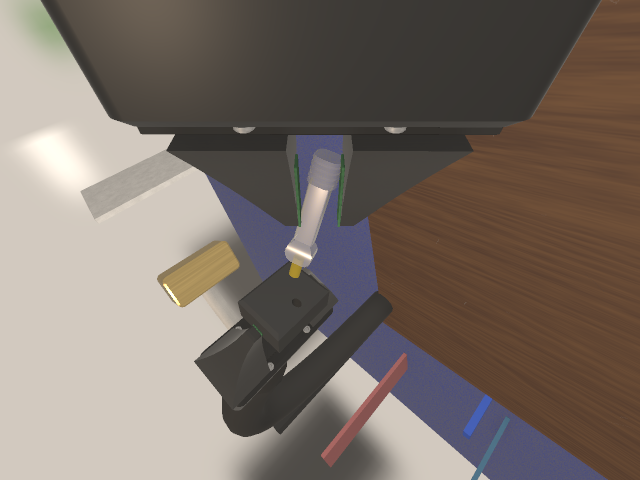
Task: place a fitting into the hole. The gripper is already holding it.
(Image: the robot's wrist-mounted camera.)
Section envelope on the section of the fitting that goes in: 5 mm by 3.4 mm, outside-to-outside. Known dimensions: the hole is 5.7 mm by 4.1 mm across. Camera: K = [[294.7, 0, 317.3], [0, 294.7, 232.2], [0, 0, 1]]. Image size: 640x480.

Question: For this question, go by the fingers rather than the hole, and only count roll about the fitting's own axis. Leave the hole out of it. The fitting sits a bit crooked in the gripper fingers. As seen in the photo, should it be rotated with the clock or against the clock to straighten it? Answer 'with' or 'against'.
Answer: against

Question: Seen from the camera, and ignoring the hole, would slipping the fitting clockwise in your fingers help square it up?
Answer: No

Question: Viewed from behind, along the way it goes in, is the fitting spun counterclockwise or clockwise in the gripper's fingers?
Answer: clockwise

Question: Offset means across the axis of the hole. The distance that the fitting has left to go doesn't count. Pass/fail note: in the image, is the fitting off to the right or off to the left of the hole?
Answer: Off to the left

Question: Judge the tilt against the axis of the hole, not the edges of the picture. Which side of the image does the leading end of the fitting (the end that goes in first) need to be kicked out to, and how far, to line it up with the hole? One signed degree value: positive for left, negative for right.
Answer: -11.1°

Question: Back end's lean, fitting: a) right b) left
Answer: a

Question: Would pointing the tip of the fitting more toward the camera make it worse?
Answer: Yes

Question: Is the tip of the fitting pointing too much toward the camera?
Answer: Yes

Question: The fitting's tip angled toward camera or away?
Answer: toward

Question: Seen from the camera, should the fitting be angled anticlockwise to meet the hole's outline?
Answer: No

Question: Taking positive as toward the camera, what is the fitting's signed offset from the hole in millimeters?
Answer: -2.9 mm

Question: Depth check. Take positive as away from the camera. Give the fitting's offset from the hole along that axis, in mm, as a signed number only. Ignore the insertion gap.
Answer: +2.9
